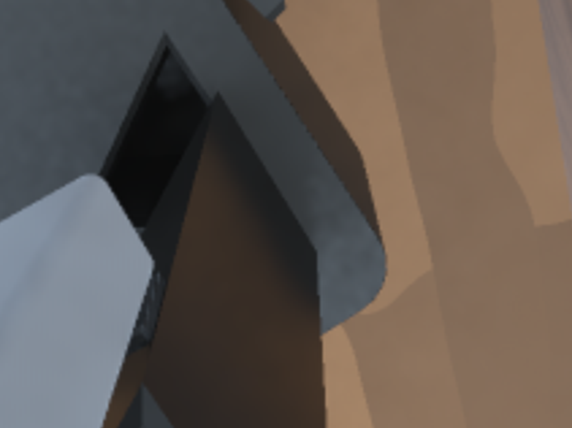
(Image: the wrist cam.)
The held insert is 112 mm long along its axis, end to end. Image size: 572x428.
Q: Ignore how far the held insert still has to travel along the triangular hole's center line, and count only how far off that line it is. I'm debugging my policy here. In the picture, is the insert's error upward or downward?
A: Downward

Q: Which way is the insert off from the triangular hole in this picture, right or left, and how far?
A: Right, 6.2 mm

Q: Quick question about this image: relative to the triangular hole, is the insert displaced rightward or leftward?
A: It's displaced rightward.

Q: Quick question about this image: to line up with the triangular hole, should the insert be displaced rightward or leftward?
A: It should be displaced leftward.

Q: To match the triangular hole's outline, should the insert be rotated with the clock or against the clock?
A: against

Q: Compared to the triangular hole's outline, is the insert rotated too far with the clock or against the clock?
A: with
